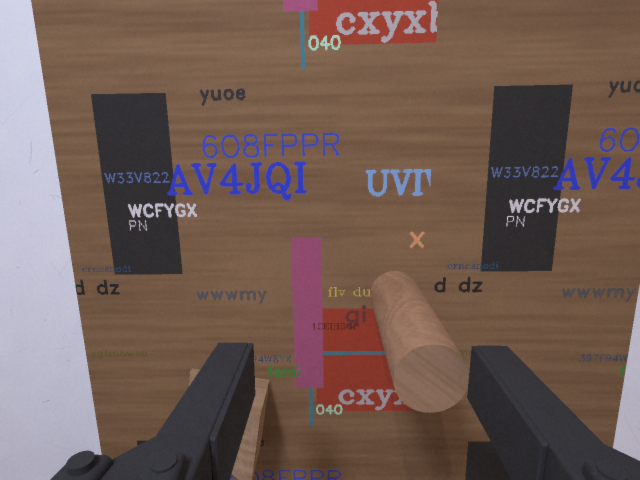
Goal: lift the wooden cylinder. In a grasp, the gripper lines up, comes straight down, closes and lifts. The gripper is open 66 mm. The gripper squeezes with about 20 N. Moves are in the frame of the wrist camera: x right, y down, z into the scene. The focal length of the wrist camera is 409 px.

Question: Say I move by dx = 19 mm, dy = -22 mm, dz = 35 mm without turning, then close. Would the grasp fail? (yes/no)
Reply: yes

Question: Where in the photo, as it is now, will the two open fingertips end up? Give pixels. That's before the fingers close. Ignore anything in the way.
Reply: [317, 286] and [485, 288]
